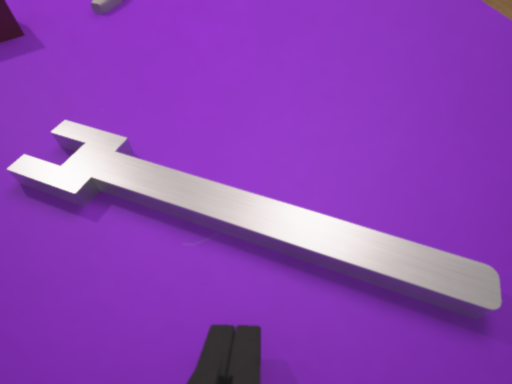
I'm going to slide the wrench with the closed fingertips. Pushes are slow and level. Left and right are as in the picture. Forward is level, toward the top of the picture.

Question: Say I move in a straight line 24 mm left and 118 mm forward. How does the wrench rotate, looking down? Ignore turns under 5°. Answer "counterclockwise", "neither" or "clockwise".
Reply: counterclockwise

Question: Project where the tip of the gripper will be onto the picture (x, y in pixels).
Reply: [205, 141]
